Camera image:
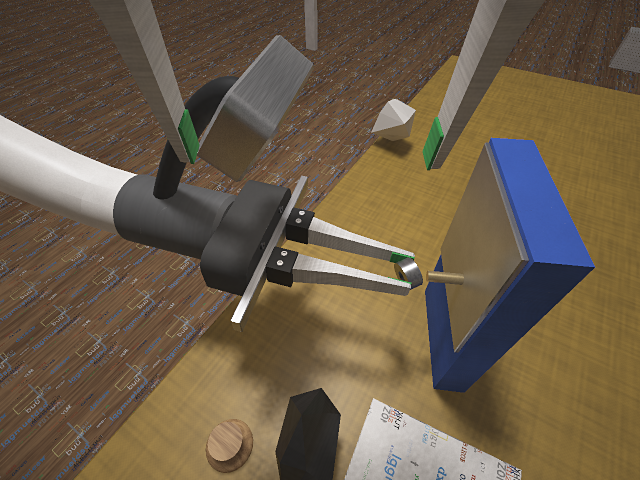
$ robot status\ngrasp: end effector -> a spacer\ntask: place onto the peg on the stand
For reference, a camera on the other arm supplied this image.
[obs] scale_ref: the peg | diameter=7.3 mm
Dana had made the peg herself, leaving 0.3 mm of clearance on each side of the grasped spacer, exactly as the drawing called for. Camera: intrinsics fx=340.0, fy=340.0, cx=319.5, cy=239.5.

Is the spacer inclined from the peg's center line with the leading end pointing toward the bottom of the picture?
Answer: No
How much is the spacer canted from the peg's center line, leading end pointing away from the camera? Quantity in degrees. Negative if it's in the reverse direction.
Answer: 10
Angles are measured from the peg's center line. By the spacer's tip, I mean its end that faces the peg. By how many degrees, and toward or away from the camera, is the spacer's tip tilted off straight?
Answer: 10 degrees, away from the camera.
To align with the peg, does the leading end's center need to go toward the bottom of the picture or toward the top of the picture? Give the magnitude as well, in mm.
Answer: 2.6 mm down
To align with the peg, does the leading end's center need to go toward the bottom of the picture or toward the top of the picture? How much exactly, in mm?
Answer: 2.6 mm down
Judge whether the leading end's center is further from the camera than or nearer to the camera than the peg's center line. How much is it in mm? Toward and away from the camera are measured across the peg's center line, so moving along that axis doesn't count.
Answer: Unclear from this view: somewhere between 6.0 mm nearer and 6.0 mm further. A closer look or another angle would help.
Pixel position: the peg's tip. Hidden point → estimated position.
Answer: (427, 276)
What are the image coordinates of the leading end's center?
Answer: (414, 270)
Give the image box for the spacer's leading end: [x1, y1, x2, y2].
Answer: [406, 257, 423, 284]
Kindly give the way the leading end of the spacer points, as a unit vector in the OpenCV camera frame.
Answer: [0.91, -0.39, 0.11]
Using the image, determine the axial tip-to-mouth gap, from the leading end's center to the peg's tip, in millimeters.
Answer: 8.4
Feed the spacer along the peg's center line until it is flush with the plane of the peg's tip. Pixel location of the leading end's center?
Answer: (427, 272)
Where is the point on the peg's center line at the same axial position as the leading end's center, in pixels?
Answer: (414, 274)
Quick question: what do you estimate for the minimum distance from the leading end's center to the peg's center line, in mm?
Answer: 2.6
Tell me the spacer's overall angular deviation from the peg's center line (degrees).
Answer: 30
